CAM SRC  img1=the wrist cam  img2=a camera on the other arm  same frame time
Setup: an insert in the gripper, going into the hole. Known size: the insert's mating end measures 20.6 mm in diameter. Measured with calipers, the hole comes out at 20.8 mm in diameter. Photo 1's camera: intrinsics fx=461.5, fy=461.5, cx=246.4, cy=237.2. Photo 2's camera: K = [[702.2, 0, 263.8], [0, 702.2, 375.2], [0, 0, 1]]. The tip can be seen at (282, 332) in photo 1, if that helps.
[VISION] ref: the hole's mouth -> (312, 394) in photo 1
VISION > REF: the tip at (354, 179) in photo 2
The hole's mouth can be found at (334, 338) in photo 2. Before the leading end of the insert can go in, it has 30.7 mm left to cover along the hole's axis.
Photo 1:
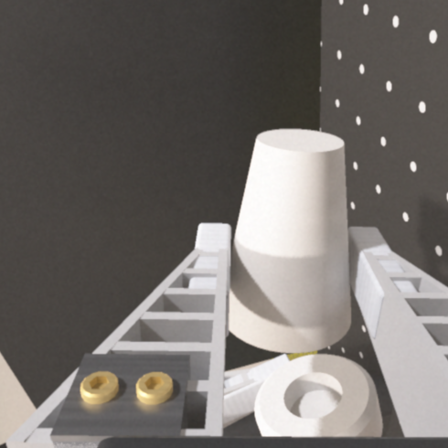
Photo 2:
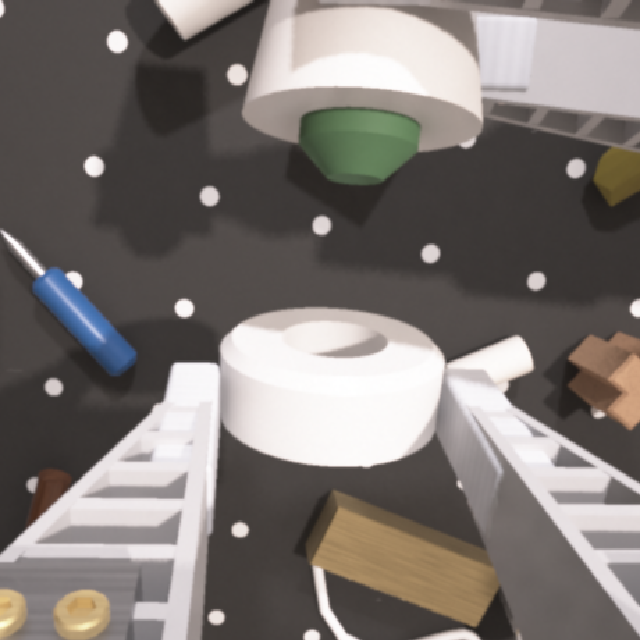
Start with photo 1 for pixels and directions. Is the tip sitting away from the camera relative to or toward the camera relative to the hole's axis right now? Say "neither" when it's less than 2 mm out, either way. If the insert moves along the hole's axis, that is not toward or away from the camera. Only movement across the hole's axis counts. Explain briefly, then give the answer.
Photo 1: tip at (282, 332), hole at (312, 394)
Photo 2: tip at (354, 179), hole at (334, 338)
Let g be the gap along the axis, d the offset away from photo 1's camera, and s the offset to the right in photo 1
s ≈ -3.6 mm
In photo 1 it looks 20.2 mm out along the axis: 0.69 g + 0.72 d + 0.01 s = 20.2
In photo 2 it looks 1.4 mm across the axis (right is positive): -1.0 d = 1.4
Solving: g = 30.8 mm, d = -1.4 mm
Answer: neither
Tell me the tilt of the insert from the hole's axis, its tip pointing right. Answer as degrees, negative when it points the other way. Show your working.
Tip at (282, 332)
50 mm back along its center line: (296, 185)
If it were straight, that would be at (239, 191)
The difference has a component of 55.7 px right
At about 3.69 px/mm, that's 55.7 / 3.69 = 15.1 mm
Its tail end leans asin(15.1 / 50) = 18° that way, so its tip points left
Answer: -18
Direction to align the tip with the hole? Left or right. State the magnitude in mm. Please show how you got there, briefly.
Tip at (282, 332), hole at (312, 394)
Gap along the axis ≈ 30.7 mm
Pushed straight in, it lands at (303, 400)
Its miss has a component of 10.2 px left
Scale that way ≈ 2.86 px/mm
Offset = 10.2 / 2.86 = 3.6 mm
Answer: right, 3.6 mm
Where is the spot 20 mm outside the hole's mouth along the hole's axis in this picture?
(300, 351)
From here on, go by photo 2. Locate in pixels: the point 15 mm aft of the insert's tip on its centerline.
(363, 89)
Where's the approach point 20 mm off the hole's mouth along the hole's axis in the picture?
(341, 236)
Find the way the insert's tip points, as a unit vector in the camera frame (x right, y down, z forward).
[-0.09, 0.99, 0.10]
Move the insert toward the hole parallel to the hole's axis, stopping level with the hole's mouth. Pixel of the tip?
(341, 345)
